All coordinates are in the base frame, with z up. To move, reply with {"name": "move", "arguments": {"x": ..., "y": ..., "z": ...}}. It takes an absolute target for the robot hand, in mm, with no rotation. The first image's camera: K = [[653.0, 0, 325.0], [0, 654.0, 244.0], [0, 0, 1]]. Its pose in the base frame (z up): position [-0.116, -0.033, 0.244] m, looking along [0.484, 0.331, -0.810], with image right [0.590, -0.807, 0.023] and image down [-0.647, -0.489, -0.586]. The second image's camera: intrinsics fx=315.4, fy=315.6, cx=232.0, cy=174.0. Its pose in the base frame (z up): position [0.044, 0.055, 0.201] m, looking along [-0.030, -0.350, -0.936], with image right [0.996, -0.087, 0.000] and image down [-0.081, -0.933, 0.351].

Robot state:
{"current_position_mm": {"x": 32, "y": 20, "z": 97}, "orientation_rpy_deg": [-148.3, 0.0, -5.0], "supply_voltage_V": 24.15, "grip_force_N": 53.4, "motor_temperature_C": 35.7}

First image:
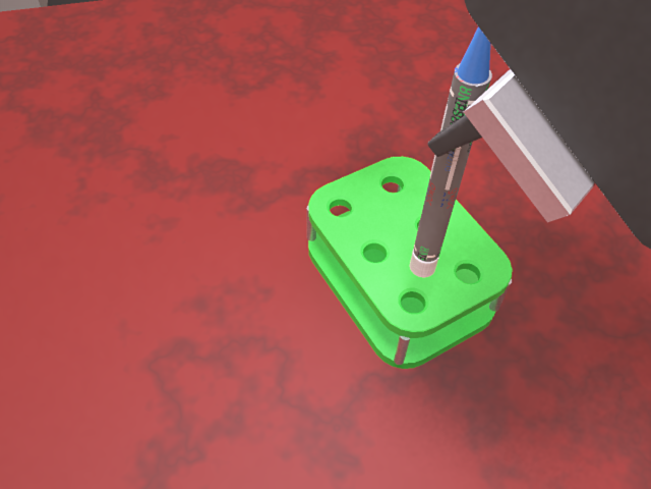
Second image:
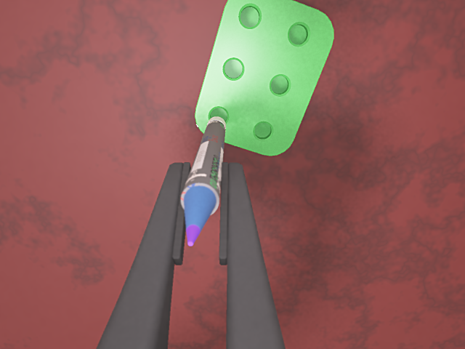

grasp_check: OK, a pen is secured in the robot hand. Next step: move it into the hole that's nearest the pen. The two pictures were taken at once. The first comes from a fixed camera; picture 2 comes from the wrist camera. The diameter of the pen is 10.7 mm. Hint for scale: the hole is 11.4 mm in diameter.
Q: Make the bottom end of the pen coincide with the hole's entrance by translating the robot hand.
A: {"name": "move", "arguments": {"x": 32, "y": 20, "z": 70}}
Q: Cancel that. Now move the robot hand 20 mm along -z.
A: {"name": "move", "arguments": {"x": 32, "y": 20, "z": 77}}
